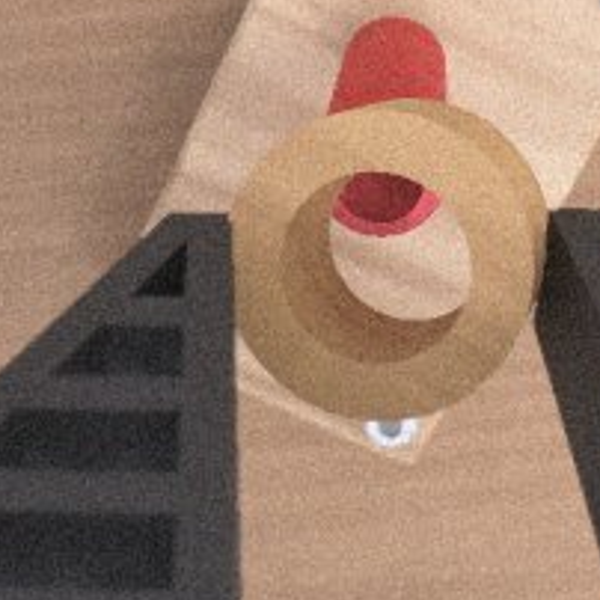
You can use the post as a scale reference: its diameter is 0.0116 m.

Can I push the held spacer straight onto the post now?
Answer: Not yet. Swing the held spacer's rear end 10° to the right and 11° away from the viewer, pivoting on its leading end. Move the held spacer 3.1 mm to the left and 3.2 mm toward the viewer. Then push it straight on.
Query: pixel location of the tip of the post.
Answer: (379, 180)
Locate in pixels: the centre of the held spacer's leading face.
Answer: (412, 236)
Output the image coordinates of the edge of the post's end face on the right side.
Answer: (424, 184)
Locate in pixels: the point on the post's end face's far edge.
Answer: (375, 222)
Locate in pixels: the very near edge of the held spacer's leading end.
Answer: (429, 99)
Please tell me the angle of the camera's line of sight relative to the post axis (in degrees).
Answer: 18°
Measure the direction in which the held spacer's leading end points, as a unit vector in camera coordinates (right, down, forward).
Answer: [0.32, -0.02, 0.95]
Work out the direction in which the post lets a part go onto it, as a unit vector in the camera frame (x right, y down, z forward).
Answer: [0.16, -0.22, 0.96]
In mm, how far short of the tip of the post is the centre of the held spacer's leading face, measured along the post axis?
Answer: 3.9 mm
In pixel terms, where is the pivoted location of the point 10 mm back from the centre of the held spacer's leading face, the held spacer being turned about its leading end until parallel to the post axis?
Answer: (409, 284)
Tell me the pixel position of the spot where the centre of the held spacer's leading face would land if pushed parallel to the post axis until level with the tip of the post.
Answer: (413, 220)
